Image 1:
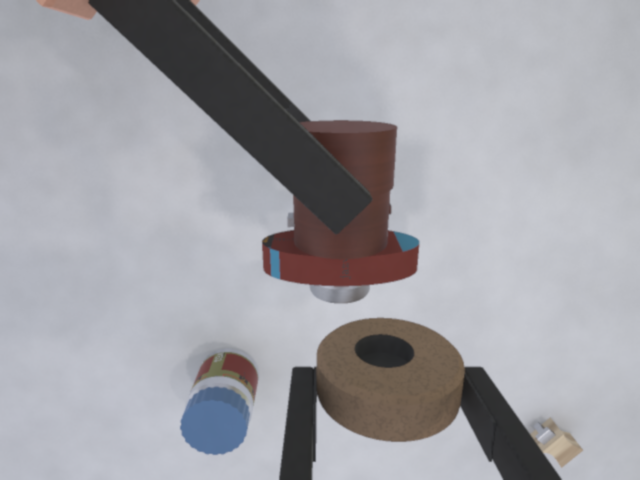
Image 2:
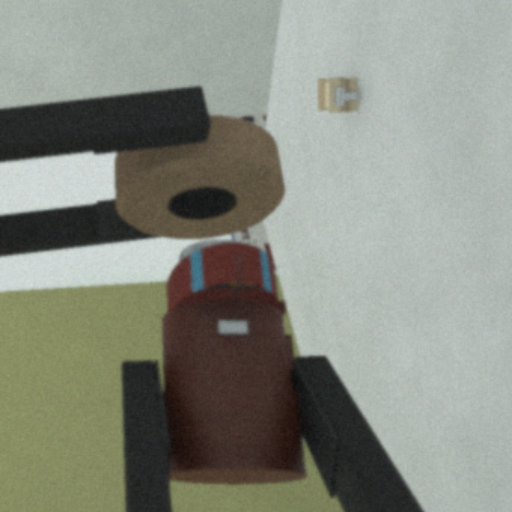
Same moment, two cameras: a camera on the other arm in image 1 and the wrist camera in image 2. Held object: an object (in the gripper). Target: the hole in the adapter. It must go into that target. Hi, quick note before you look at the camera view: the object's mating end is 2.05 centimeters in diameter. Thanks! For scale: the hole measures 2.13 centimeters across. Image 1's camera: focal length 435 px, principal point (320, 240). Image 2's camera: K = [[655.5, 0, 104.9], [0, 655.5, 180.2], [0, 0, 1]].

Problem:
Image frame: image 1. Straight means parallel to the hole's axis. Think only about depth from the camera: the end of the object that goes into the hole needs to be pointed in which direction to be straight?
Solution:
Toward the camera

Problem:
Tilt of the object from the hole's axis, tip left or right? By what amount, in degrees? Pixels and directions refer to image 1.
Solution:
0°
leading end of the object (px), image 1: (339, 289)
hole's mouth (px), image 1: (384, 349)
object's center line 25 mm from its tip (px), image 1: (340, 219)
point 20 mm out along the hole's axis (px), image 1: (387, 299)
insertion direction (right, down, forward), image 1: [0.00, 0.95, 0.33]
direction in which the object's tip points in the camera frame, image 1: [0.00, 0.93, 0.36]
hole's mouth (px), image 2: (202, 204)
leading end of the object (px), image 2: (216, 254)
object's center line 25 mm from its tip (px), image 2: (223, 347)
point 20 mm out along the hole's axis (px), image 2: (208, 265)
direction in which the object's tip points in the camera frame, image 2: [0.02, -0.87, 0.50]
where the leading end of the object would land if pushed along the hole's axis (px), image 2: (208, 177)
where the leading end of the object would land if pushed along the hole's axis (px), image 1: (338, 349)

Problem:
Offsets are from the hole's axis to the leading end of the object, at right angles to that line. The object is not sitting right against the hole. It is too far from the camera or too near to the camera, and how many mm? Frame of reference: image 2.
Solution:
Too near to the camera, by 16.1 mm.

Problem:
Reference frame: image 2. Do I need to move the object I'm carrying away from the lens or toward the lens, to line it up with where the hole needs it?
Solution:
I need to move it away from the lens.

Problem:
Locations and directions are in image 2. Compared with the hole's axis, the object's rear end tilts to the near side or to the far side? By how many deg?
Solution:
0°

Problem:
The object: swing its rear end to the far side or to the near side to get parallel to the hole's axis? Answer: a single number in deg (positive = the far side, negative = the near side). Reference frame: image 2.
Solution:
0

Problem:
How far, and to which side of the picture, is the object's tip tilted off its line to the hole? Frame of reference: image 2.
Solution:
2° to the right

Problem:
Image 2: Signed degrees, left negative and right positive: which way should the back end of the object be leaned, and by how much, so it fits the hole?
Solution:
+2°
